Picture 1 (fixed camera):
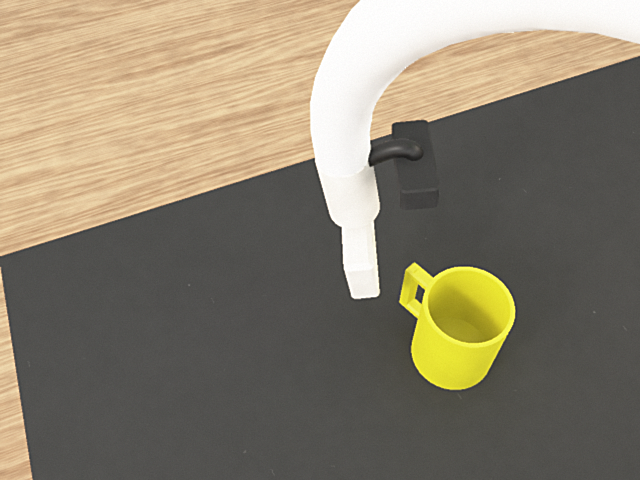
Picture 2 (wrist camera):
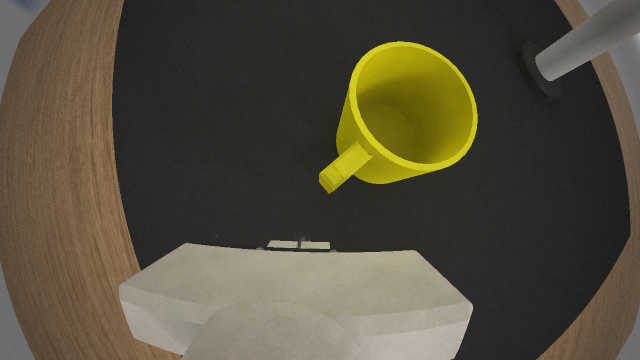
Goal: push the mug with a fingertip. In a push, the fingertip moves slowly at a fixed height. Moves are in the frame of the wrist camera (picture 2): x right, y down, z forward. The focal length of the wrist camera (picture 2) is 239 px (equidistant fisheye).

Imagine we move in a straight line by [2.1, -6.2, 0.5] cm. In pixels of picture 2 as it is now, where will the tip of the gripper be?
[334, 147]

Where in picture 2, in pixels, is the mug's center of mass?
[385, 133]

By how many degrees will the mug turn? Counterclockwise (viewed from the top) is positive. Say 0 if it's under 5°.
-13
